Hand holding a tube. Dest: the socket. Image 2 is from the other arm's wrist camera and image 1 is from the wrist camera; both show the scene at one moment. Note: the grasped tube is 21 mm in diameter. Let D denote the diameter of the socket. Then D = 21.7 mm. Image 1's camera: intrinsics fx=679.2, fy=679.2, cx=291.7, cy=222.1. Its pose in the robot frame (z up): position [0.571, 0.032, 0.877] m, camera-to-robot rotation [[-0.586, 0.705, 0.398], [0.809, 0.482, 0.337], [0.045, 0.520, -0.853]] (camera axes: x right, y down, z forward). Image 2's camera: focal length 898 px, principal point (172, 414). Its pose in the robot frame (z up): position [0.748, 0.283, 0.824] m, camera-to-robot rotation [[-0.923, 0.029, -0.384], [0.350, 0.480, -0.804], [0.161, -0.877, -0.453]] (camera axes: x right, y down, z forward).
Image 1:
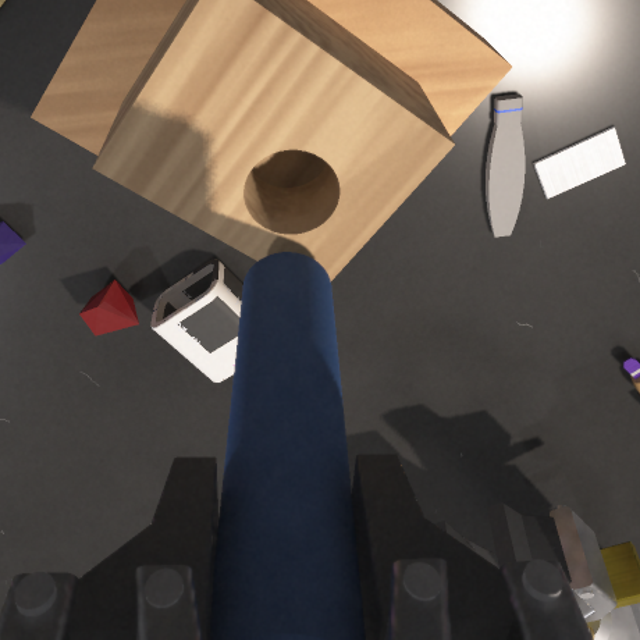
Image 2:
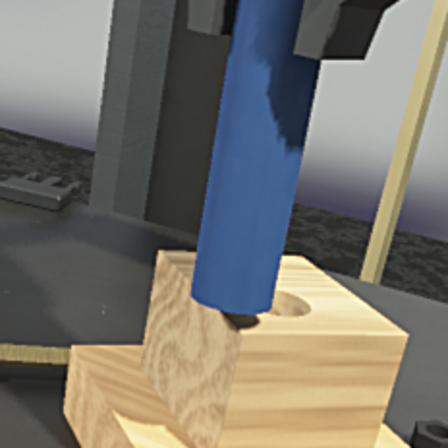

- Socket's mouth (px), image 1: (291, 193)
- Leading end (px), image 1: (287, 289)
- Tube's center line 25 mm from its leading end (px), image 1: (287, 360)
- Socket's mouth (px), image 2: (272, 301)
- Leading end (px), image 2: (230, 300)
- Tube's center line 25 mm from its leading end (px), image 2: (248, 201)
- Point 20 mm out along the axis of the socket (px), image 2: (288, 230)
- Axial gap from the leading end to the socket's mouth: 5 mm
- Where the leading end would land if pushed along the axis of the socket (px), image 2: (227, 318)
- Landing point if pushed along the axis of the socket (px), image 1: (286, 277)
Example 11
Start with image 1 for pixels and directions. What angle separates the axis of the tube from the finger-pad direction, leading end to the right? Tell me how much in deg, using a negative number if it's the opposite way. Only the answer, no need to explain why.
2
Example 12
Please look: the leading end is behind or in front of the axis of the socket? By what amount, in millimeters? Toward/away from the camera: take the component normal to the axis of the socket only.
23 mm behind
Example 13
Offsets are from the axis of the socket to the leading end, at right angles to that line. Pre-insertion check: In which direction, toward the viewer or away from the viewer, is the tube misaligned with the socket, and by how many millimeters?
Away from the viewer, 23 mm
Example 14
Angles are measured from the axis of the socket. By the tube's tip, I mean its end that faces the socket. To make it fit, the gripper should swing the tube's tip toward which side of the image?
Left
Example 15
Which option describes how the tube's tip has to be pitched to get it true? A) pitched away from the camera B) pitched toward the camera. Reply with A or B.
B
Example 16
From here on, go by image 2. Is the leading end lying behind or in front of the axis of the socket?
In front
